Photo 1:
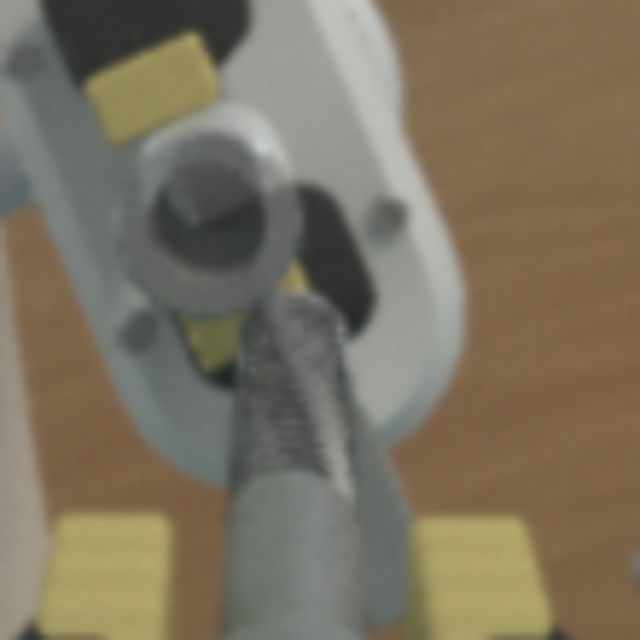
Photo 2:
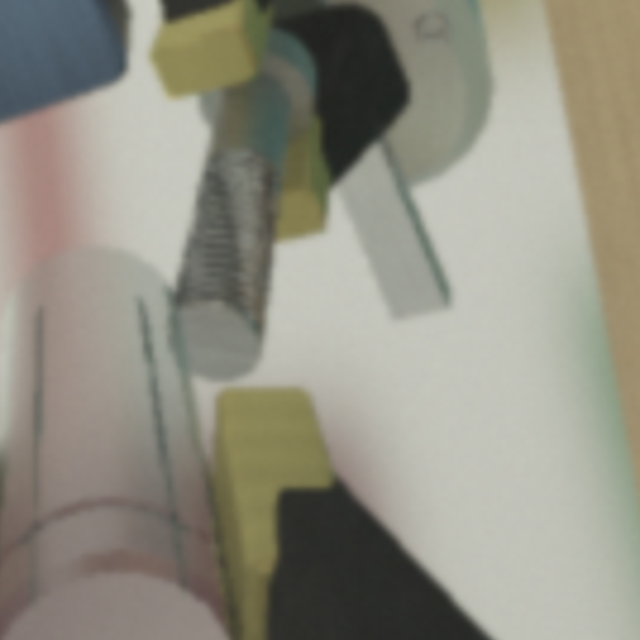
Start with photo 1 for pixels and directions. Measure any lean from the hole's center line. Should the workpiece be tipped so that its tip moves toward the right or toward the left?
Its tip should move toward the left.
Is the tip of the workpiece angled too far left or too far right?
Too far right
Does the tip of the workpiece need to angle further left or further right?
Further left
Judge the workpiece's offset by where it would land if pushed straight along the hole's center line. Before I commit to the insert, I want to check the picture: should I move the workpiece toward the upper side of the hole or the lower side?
Move it toward the upper side in the picture.
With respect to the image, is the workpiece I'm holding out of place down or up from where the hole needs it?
down
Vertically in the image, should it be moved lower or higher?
Higher
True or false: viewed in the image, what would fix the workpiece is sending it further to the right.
False
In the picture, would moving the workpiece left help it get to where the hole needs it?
Yes
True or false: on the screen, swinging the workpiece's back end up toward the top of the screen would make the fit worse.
False
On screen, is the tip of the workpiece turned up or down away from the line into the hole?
up
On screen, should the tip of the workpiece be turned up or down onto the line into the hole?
down
